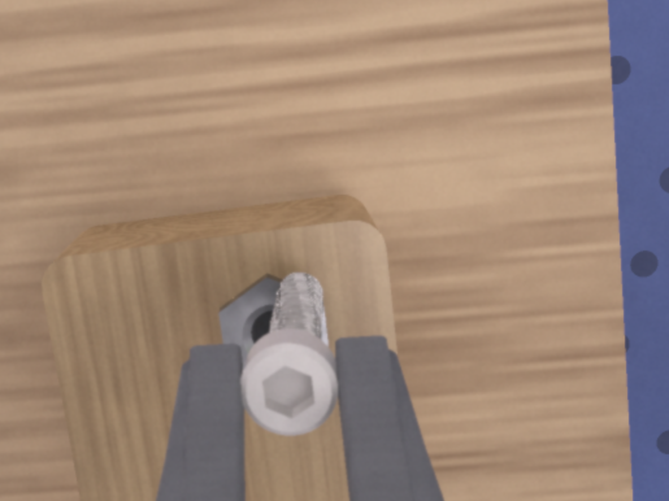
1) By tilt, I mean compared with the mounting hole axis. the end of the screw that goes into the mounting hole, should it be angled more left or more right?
left
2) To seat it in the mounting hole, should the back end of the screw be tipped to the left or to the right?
right
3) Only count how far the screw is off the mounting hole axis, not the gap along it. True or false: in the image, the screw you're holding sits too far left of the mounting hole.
False
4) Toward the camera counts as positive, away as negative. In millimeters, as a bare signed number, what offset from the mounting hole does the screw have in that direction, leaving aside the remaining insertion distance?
7.7
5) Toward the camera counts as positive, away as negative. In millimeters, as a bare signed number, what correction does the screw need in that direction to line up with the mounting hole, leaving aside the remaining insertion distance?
-7.7
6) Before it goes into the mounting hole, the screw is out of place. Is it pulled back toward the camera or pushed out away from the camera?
Pulled back
